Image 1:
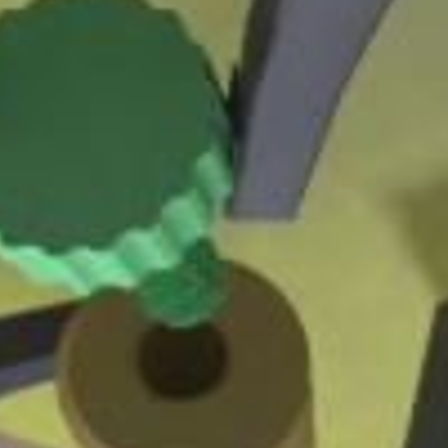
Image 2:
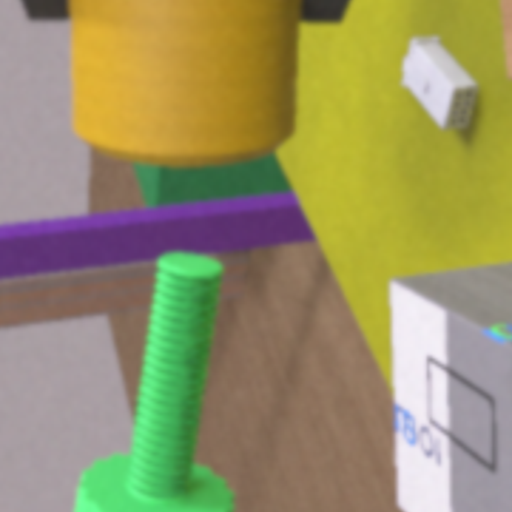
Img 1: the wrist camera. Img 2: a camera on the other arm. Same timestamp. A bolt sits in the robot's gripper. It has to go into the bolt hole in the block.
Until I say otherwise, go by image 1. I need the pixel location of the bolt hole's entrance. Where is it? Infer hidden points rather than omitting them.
(181, 353)

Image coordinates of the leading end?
(182, 282)

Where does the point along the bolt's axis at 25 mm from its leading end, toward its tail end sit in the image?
(140, 219)

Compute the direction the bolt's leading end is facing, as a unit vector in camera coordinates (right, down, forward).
[0.25, 0.22, 0.94]

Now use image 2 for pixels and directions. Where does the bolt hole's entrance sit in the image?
(192, 138)

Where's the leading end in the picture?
(191, 262)

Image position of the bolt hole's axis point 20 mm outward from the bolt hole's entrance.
(191, 249)

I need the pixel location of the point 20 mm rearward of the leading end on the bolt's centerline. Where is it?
(175, 369)

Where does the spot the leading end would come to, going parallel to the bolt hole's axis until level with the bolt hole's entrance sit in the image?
(192, 135)

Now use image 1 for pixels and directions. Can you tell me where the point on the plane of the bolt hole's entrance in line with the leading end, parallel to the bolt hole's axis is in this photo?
(198, 352)

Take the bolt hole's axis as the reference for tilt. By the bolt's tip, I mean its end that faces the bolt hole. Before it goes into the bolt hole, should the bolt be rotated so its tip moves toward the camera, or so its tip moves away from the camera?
It should be rotated so its tip moves toward the camera.

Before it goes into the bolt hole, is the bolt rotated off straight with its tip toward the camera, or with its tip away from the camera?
It's rotated with its tip away from the camera.

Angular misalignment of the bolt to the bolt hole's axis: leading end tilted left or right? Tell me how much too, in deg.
Right, 7.4°

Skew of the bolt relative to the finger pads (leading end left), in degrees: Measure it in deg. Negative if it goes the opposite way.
-14.9
